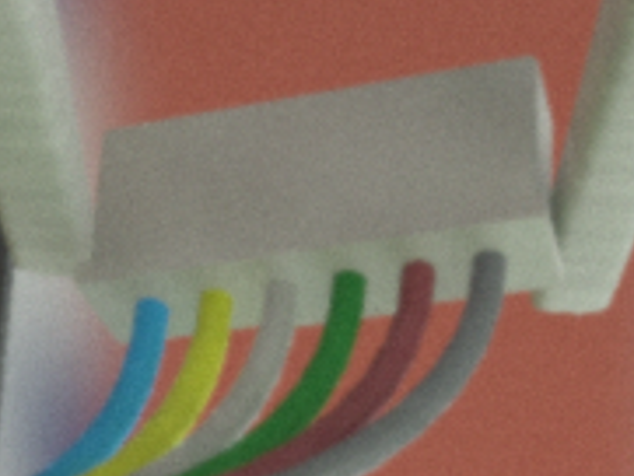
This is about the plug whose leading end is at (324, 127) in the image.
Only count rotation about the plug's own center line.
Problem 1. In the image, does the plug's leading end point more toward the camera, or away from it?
Away

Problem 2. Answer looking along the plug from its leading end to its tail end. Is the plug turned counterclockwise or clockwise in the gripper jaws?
Clockwise

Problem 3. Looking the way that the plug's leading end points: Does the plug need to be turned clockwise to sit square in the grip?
Yes

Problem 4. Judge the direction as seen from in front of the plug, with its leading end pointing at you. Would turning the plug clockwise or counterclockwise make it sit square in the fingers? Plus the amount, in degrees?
Counterclockwise, 19.7°

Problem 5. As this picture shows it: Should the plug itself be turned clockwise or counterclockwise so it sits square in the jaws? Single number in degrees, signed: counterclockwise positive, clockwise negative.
-19.7
